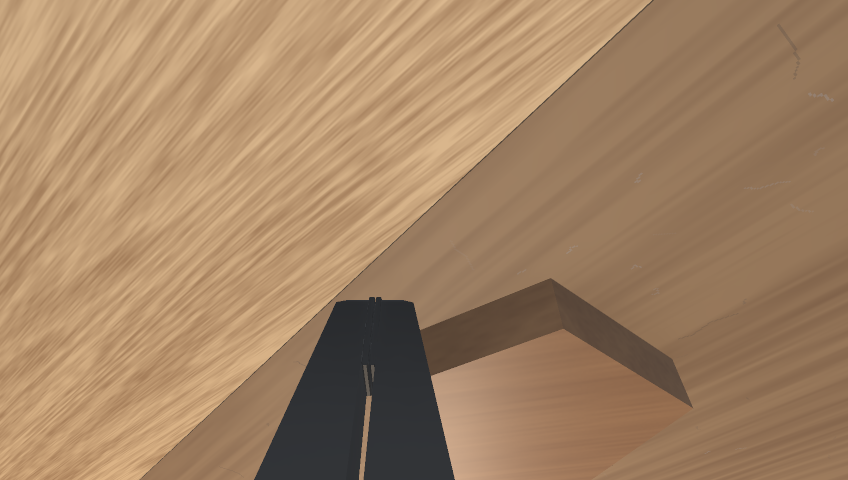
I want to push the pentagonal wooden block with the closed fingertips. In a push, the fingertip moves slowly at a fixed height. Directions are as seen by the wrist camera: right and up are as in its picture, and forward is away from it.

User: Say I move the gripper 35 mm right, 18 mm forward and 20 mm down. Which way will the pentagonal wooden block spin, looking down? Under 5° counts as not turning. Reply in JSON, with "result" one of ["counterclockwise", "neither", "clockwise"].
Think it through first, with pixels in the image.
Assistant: The push goes from [377, 313] to [528, 387].
In the image, it goes mostly right.
The center of mass is at [521, 403]. Projected to the push's height, it's at [522, 411].
The push's line passes above the center of mass.
Pushing right, above the center of mass, turns it clockwise.
Answer: {"result": "clockwise"}
